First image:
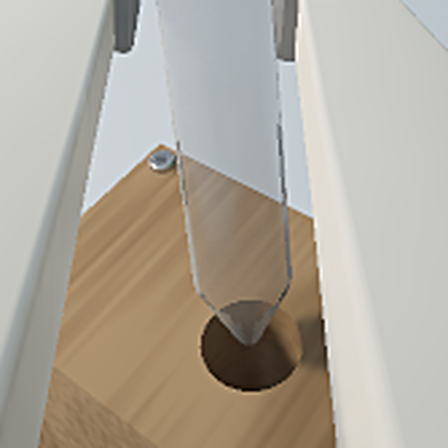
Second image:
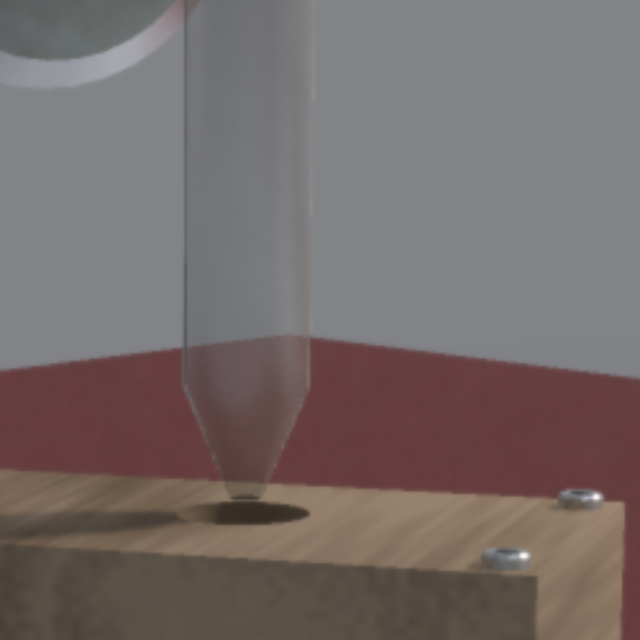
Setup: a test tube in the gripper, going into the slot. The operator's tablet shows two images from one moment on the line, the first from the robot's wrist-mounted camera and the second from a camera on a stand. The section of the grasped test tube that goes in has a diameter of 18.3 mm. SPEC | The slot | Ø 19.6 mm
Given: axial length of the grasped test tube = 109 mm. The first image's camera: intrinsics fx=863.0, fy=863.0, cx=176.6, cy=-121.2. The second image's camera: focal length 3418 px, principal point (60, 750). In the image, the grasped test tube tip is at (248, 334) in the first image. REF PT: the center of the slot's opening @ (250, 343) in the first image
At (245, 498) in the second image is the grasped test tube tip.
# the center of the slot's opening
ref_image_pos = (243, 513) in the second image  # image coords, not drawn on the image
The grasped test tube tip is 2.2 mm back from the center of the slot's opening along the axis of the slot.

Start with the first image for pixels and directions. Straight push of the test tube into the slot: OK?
Yes. It's lined up and straight, so slide it straight in.
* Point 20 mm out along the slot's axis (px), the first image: (243, 268)
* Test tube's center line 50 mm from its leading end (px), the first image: (227, 129)
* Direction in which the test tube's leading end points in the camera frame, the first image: [0.10, 0.91, 0.41]
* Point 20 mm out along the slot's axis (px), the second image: (243, 376)
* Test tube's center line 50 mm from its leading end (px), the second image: (248, 151)
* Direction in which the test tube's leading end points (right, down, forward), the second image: [0.01, 0.97, 0.24]
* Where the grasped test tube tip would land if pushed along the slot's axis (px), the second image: (245, 513)
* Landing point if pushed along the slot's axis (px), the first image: (249, 342)
